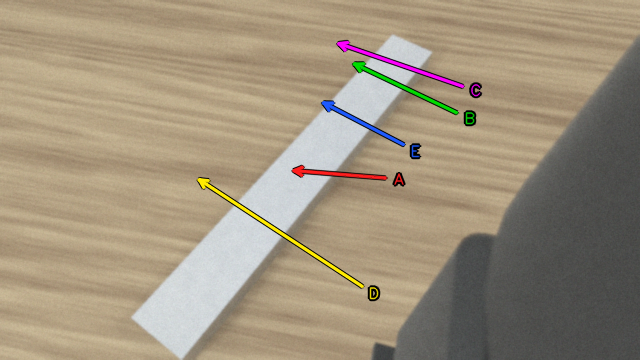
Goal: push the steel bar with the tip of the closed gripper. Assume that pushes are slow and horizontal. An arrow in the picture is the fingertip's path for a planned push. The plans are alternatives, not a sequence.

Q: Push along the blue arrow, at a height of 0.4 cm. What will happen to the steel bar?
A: It slides, and turns counterclockwise by about 25° (seen from above).

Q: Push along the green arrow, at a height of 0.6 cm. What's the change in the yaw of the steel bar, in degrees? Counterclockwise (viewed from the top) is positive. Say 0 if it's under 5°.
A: 22

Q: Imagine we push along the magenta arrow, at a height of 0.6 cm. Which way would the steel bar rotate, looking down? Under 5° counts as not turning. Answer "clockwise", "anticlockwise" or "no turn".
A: anticlockwise
